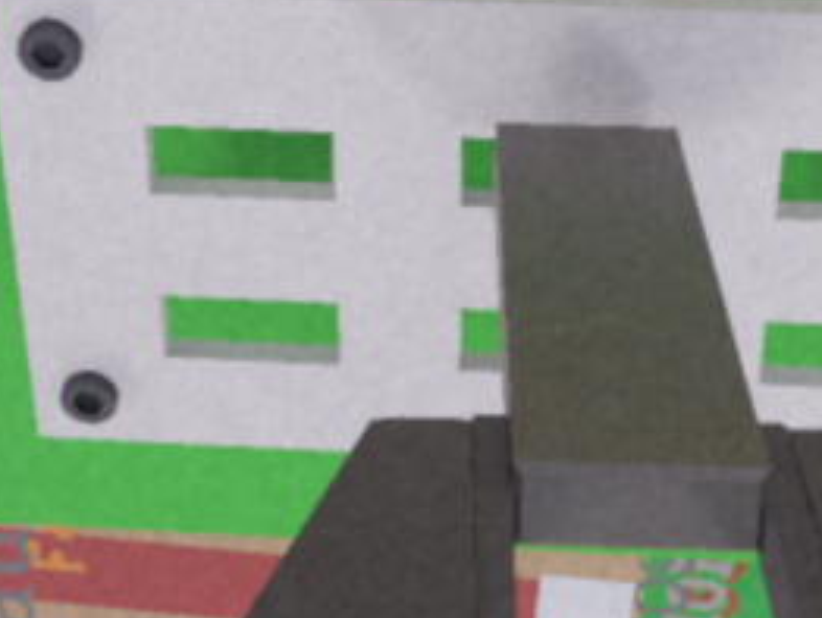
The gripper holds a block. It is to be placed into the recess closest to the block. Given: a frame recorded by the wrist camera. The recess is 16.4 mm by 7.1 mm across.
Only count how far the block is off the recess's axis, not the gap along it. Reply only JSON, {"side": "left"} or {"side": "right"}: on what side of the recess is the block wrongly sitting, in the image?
{"side": "right"}
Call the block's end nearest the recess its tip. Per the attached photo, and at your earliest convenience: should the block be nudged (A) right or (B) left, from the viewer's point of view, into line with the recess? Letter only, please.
B
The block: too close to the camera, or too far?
Too close
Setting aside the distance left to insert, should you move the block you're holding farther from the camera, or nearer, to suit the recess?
Farther
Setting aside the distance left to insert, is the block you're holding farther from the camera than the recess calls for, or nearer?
Nearer
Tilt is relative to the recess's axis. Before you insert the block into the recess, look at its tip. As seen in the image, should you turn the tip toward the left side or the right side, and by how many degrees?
The right side, 4 degrees
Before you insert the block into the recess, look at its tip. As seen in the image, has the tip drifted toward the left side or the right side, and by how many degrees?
The left side, 4 degrees
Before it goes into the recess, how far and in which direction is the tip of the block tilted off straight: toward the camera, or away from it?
12° away from the camera
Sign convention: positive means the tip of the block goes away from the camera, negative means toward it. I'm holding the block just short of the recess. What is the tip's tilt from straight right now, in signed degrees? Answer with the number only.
12
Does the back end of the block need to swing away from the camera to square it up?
Yes
